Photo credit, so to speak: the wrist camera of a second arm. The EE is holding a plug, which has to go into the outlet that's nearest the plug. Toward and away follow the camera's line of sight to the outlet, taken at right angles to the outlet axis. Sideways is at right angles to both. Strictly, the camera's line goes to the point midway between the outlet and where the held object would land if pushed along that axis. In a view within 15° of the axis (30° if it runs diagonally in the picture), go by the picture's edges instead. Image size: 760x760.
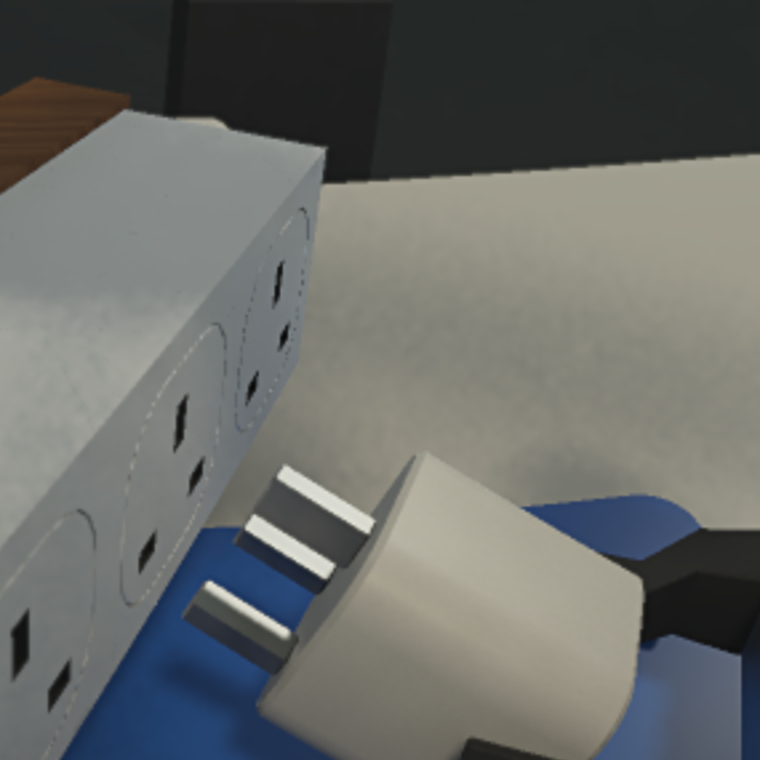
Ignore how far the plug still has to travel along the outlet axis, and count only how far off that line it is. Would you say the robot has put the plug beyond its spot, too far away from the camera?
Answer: Yes
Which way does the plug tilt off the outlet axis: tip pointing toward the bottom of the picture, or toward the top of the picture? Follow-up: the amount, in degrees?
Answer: Up, 18°
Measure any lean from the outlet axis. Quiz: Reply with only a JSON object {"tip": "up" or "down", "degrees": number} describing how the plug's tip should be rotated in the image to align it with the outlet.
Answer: {"tip": "down", "degrees": 18}
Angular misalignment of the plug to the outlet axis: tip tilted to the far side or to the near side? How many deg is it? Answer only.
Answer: Near side, 9°
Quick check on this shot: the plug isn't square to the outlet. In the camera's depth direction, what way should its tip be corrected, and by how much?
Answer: Away from the camera, 9°
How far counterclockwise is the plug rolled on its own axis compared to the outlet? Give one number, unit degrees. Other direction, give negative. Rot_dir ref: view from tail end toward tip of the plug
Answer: -2
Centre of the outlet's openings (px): [177, 463]
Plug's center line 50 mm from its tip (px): [518, 683]
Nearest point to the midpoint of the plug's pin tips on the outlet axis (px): [249, 483]
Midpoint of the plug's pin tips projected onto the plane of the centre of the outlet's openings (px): [173, 501]
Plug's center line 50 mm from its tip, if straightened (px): [566, 594]
